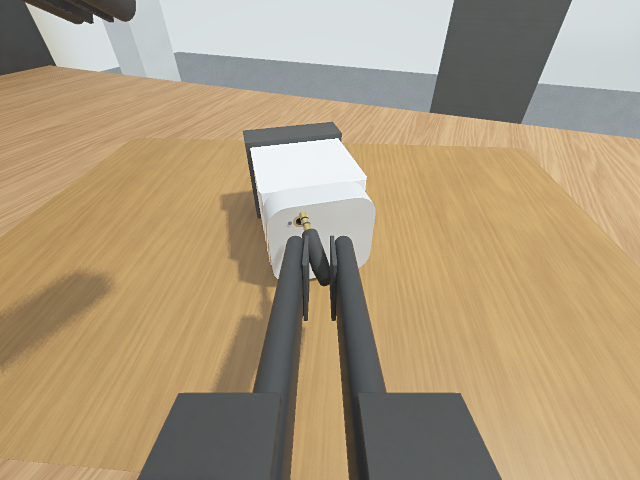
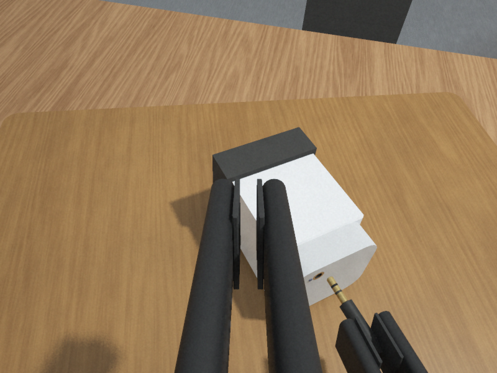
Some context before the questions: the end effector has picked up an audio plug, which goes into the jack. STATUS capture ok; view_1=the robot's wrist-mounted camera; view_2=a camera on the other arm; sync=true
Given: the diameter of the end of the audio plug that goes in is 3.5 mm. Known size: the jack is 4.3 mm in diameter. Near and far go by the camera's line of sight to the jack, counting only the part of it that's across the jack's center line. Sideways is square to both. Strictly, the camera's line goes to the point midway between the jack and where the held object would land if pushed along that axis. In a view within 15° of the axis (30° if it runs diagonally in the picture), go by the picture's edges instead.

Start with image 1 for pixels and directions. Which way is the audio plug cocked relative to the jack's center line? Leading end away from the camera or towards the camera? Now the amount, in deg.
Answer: towards, 3 deg
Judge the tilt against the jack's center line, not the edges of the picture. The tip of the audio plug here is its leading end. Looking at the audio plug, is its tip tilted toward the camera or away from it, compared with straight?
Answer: toward
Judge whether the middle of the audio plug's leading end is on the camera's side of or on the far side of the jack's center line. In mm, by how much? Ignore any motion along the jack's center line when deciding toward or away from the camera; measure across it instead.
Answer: camera's side, 8.2 mm
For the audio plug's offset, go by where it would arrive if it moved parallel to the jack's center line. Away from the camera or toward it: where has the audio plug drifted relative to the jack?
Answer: Toward it
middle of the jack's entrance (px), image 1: (300,221)
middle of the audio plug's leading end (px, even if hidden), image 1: (302,213)
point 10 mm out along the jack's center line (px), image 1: (304,234)
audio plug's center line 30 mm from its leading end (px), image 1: (319,263)
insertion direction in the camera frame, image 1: [-0.25, -0.63, 0.73]
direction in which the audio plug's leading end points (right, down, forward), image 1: [-0.24, -0.68, 0.69]
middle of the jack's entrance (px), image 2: (318,275)
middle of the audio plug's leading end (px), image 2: (329,277)
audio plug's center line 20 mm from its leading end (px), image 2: (353,314)
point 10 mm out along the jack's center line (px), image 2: (329,292)
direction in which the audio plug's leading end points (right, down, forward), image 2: [-0.45, -0.74, 0.50]
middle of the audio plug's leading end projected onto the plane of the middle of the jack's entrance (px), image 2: (322,267)
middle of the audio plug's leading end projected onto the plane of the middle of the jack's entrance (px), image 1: (299,206)
